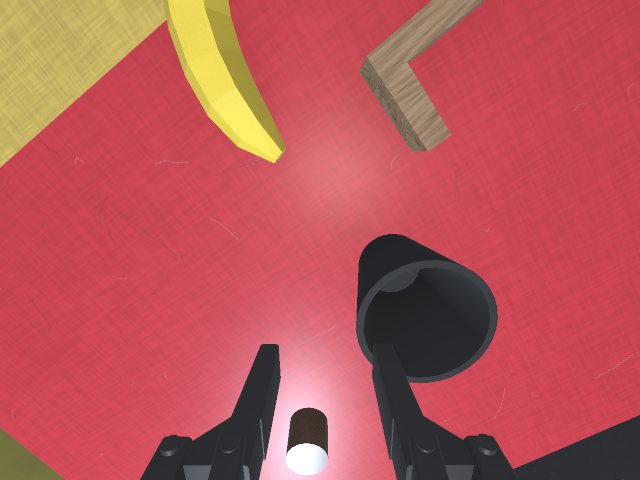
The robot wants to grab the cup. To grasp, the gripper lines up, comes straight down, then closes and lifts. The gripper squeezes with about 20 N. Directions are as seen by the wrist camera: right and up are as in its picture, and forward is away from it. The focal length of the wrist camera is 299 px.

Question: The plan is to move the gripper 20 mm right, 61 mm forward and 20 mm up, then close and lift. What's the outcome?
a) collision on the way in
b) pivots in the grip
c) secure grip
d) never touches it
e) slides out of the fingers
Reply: c
